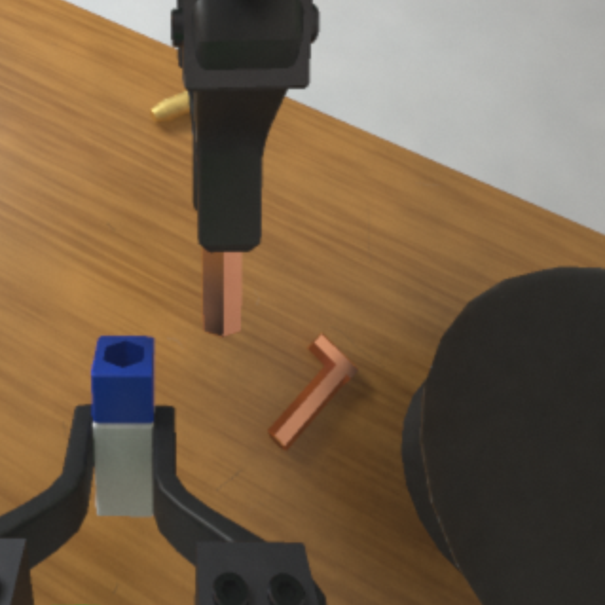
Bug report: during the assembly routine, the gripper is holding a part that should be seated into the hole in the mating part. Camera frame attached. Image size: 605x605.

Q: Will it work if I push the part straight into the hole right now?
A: Not yet. Tilt the part's rear end 2° closer to the camera, pivoting on its leading end. Move the part 20.2 mm left and 1.7 mm closer to the camera. Then guide it straight in.
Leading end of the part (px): x=221, y=327
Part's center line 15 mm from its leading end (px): x=221, y=260
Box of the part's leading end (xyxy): [205, 318, 238, 336]
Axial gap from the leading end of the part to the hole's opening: 5.5 mm
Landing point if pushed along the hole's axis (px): x=220, y=350
